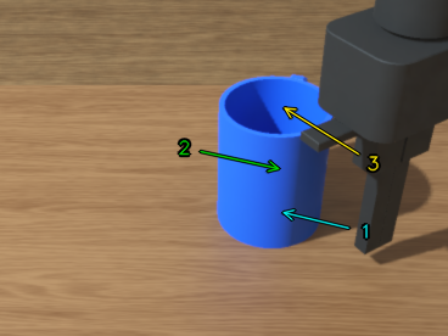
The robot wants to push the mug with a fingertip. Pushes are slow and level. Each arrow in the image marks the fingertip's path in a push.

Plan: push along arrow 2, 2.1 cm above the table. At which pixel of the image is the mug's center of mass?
(273, 164)

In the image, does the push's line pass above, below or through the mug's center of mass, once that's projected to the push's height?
Above it

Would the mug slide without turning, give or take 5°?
No
